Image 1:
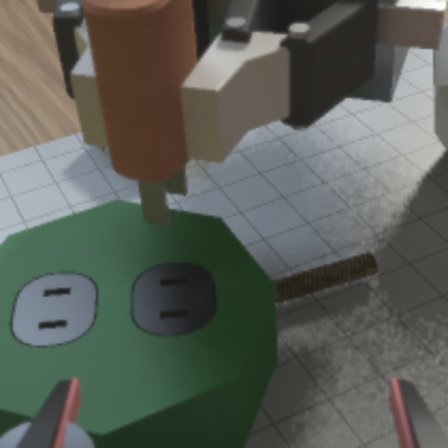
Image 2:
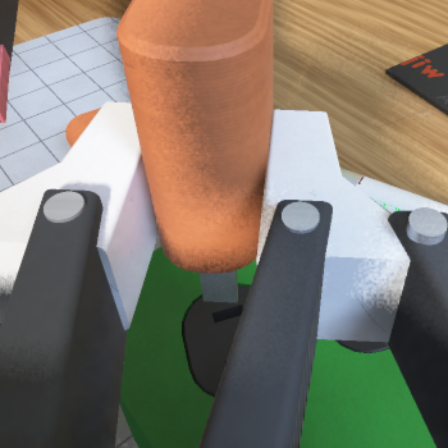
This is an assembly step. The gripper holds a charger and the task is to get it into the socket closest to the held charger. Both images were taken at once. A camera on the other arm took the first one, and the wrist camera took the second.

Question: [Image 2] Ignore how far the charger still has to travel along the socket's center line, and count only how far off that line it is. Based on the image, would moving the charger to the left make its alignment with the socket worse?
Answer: Yes

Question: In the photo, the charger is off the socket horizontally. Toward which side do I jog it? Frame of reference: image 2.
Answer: The right side

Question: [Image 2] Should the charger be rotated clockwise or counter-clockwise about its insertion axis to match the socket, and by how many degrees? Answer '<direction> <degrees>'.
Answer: counter-clockwise 22

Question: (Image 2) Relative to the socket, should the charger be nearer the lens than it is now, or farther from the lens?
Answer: Farther

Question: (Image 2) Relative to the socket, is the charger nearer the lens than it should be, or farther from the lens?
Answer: Nearer
